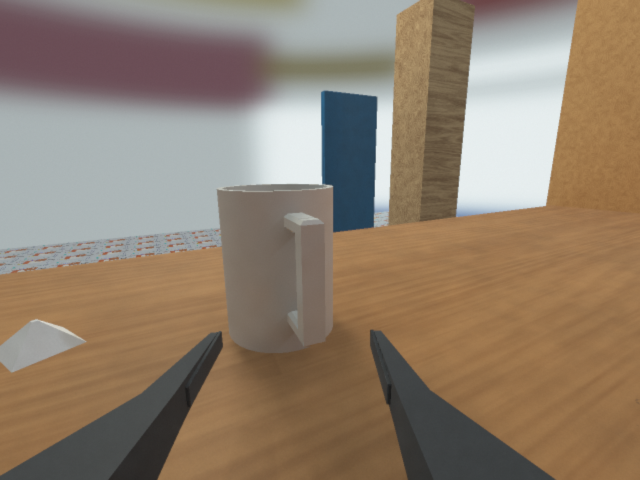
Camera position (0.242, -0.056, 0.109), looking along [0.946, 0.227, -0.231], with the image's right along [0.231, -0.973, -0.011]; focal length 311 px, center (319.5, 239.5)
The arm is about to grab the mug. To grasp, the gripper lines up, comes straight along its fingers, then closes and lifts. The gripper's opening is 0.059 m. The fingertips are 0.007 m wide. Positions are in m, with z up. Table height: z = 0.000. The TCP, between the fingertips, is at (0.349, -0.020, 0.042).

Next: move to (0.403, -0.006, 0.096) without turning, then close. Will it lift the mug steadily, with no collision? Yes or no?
No
